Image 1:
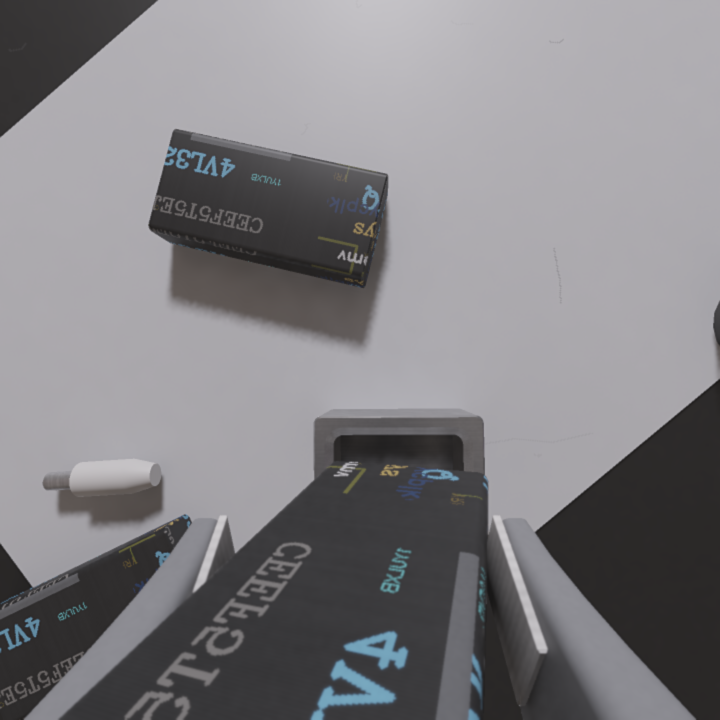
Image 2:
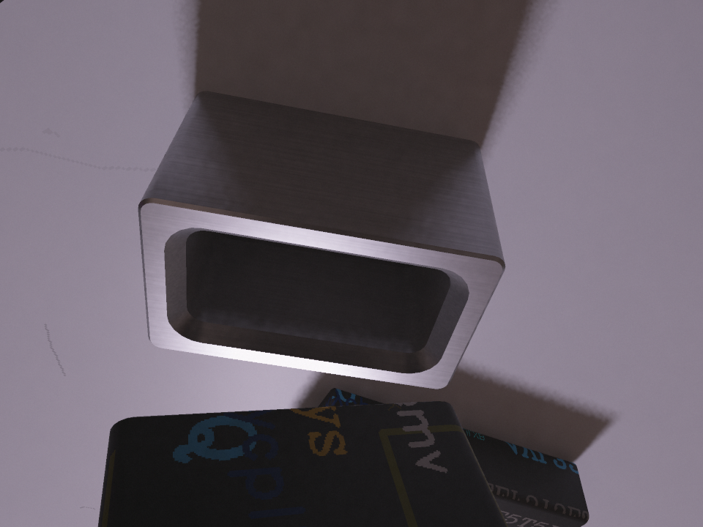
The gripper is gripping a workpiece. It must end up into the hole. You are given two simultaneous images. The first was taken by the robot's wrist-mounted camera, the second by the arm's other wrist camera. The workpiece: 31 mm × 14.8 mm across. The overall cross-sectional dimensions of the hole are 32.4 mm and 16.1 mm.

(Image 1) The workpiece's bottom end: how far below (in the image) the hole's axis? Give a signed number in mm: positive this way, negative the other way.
+2
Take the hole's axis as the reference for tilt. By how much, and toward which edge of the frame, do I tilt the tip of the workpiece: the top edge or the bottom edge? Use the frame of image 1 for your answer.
9° toward the bottom edge
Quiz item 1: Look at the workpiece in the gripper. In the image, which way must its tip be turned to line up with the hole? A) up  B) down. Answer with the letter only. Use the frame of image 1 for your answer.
B
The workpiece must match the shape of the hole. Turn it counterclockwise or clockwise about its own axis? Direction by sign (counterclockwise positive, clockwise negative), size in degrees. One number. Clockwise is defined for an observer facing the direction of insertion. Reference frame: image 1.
+1
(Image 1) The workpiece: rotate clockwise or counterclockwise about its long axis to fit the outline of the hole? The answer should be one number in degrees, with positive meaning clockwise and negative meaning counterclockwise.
-1
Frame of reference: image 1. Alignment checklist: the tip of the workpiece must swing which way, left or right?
left
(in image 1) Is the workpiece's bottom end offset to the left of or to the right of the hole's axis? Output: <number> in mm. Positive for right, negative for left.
+1
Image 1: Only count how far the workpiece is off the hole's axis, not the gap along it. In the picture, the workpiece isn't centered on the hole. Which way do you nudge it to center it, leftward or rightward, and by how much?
Leftward, 1 mm
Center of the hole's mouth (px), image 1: x=398, y=468
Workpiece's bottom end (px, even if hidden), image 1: x=405, y=502
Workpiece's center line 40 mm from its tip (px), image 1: x=331, y=661
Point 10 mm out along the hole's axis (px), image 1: x=399, y=478
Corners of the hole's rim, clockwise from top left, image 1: x=332, y=435, x=464, y=435, x=466, y=502, x=333, y=501
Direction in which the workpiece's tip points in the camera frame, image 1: [0.30, -0.11, 0.95]
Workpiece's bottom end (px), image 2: x=287, y=458
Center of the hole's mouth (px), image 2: x=312, y=308
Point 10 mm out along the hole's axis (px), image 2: x=304, y=373
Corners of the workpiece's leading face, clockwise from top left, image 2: x=115, y=417, x=450, y=400, x=416, y=488, x=121, y=516
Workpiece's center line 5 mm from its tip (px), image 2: x=294, y=505
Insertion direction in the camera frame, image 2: [0.05, -0.67, 0.74]
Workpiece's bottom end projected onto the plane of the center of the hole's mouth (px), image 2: x=309, y=296
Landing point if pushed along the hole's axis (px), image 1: x=401, y=477
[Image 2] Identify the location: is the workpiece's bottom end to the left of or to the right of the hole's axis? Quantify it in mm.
Left, 1 mm
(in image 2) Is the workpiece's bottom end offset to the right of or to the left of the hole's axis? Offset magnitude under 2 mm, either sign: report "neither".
neither
